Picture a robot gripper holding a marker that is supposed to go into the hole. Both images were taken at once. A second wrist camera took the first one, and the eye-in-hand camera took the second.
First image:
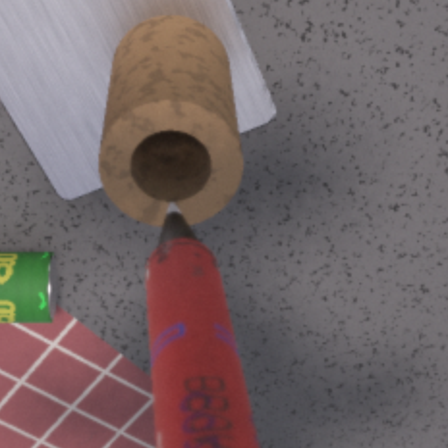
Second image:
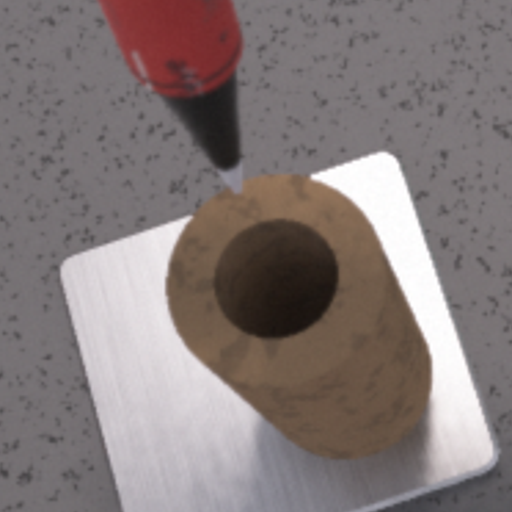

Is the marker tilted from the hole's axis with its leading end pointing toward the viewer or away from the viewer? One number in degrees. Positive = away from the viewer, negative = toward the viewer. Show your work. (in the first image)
Leading end at [172, 205]
50 mm back along its center line: [192, 344]
If it were straight, that would be at [172, 384]
The difference has a component of 37.6 px toward the viewer
At about 5.29 px/mm, that's 37.6 / 5.29 = 7.1 mm
Its tail end leans asin(7.1 / 50) = 8° that way, so its leading end points away from the viewer
Answer: 8
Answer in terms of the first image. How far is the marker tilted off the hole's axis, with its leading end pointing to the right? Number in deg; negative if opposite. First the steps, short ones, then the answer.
Leading end at [172, 205]
50 mm back along its center line: [192, 344]
If it were straight, that would be at [172, 384]
The difference has a component of 19.8 px to the right
At about 7.03 px/mm, that's 19.8 / 7.03 = 2.8 mm
Its tail end leans asin(2.8 / 50) = 3° that way, so its leading end points to the left
Answer: -3
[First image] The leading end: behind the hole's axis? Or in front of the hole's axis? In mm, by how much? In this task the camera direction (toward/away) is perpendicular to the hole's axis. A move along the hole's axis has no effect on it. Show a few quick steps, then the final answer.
The first image: leading end at [172, 205], hole at [170, 166]
The second image: leading end at [237, 189], hole at [276, 278]
Let g be the gap along the axis, d the offset away from the first image's camera, and s the offset to the right in the first image
s ≈ 0.3 mm
In the first image it looks 7.4 mm out along the axis: 0.48 g + 0.88 d = 7.4
In the second image it looks 11.3 mm out along the axis: 0.4 g - 0.67 d - 0.62 s = 11.3
Solving: g = 22.4 mm, d = -3.8 mm
Answer: 3.8 mm in front
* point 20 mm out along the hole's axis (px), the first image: [170, 216]
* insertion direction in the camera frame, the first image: [-0.03, -0.56, 0.83]
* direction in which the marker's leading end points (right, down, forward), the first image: [-0.09, -0.43, 0.90]
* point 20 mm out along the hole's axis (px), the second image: [236, 224]
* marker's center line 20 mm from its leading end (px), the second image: [201, 91]
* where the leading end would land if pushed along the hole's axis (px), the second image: [281, 252]
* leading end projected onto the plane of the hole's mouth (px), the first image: [172, 151]
